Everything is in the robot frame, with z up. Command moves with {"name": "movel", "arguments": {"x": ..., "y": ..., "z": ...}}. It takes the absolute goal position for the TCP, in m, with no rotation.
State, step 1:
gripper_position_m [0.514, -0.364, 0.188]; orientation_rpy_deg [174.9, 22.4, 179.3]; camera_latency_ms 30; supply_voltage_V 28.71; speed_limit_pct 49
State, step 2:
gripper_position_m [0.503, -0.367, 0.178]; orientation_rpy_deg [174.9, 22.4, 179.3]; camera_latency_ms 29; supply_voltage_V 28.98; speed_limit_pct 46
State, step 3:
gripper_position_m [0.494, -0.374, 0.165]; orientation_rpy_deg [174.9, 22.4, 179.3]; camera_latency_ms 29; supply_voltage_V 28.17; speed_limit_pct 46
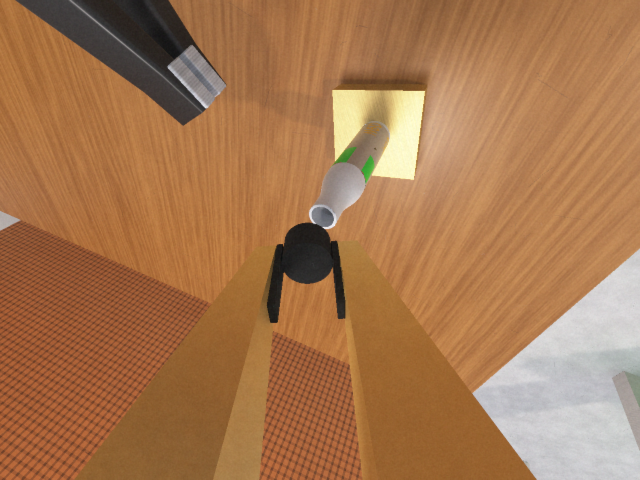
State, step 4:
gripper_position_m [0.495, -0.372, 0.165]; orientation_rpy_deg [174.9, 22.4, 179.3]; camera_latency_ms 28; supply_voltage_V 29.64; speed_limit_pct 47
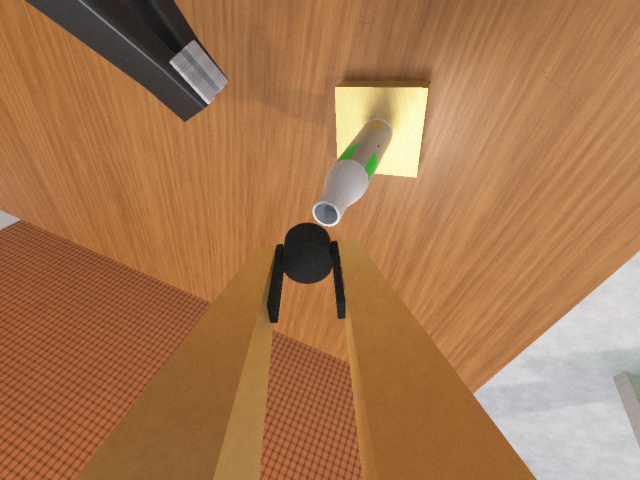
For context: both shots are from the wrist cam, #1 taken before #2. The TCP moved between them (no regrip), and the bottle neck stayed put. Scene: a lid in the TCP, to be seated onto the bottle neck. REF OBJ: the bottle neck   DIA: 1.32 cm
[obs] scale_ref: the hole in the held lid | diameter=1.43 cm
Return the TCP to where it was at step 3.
{"name": "movel", "arguments": {"x": 0.494, "y": -0.374, "z": 0.165}}
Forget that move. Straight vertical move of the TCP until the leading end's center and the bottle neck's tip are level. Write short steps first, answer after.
Now at [0.495, -0.372, 0.165]
Move by [0.000, 0.000, -0.021]
x: 0.495 + 0.000 = 0.495
y: -0.372 + 0.000 = -0.372
z: 0.165 - 0.021 = 0.144
Answer: {"name": "movel", "arguments": {"x": 0.495, "y": -0.372, "z": 0.144}}
